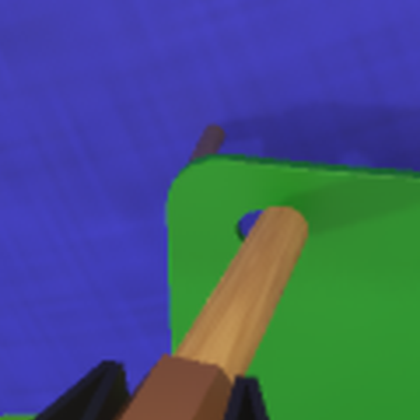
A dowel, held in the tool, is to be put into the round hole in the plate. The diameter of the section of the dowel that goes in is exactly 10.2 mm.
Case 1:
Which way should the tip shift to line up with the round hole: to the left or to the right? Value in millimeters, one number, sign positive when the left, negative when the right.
3.6

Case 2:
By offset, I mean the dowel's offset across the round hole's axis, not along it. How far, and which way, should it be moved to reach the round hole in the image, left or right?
3.6 mm left

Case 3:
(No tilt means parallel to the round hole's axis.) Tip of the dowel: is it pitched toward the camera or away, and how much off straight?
Away, 5°

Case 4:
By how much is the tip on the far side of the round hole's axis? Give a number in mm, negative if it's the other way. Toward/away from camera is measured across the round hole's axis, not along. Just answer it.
-4.9

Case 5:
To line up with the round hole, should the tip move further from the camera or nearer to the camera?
further

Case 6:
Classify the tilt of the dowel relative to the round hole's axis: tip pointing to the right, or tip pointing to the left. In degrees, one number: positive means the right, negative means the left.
6
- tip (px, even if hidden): [283, 227]
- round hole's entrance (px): [262, 232]
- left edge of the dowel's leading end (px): [262, 220]
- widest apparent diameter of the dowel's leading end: 44 px
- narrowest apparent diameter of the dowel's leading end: 37 px
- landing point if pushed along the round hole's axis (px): [285, 218]
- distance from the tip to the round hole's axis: 6.1 mm
